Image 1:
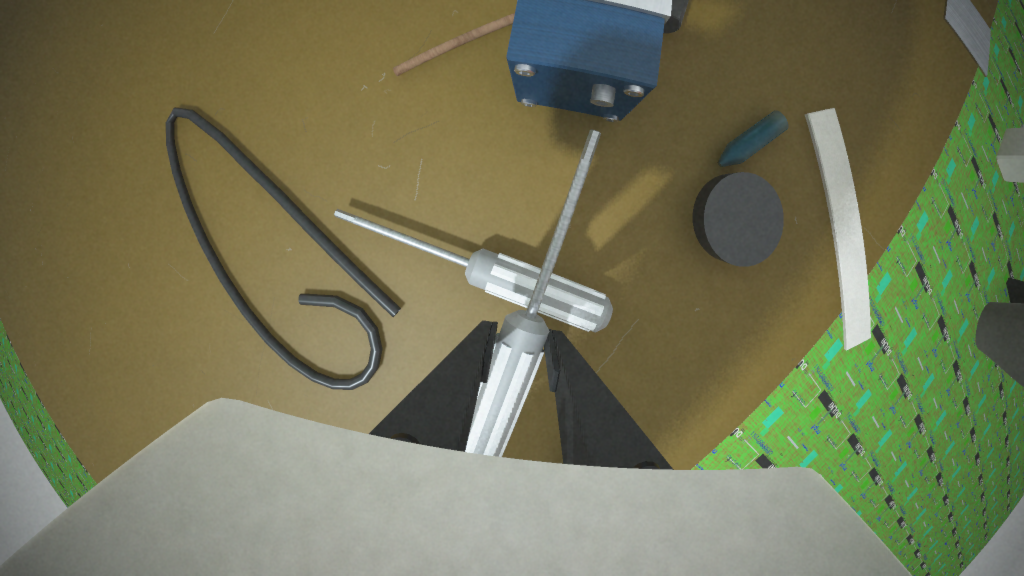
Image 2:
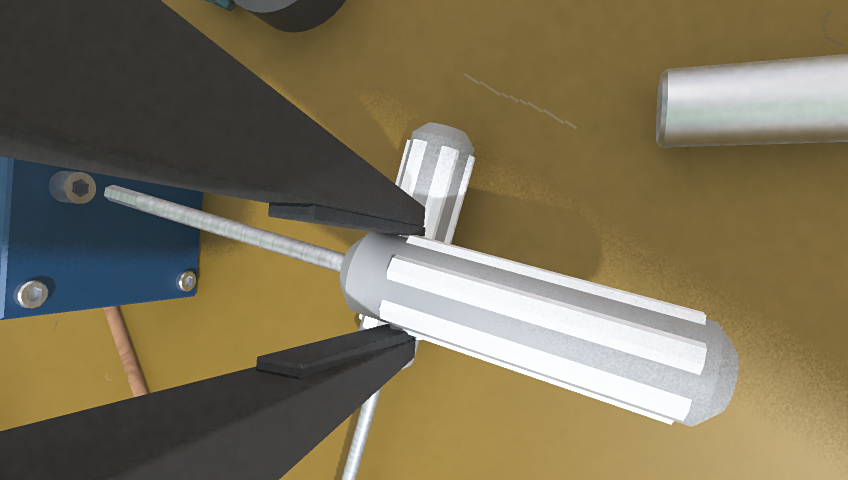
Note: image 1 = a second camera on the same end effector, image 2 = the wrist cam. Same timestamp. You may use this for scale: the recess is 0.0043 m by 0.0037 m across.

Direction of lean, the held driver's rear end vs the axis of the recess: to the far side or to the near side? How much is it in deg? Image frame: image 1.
far side, 0.9 deg
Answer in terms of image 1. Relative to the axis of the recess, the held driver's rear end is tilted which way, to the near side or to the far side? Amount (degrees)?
far side, 0.9 deg
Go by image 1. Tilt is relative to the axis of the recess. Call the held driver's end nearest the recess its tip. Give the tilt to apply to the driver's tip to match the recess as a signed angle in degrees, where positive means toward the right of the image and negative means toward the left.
-9.0°
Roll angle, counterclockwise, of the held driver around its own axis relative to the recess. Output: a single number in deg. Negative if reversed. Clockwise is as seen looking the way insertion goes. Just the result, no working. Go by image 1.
-2.3
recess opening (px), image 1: (601, 103)
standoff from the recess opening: 9 mm
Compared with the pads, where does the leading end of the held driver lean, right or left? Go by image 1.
right
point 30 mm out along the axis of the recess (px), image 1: (585, 195)
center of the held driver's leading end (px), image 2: (110, 192)
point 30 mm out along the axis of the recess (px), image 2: (177, 196)
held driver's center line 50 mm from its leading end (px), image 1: (543, 279)
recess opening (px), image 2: (80, 187)
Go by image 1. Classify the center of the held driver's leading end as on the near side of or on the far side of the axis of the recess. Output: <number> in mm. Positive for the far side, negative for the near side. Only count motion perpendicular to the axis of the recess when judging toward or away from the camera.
+1
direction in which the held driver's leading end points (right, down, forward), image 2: [-0.91, -0.25, 0.33]
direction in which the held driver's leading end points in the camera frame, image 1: [0.32, -0.92, -0.24]
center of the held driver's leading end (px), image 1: (595, 131)
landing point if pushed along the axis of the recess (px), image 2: (83, 190)
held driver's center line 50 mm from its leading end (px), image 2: (294, 248)
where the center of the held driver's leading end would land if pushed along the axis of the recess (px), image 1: (600, 103)
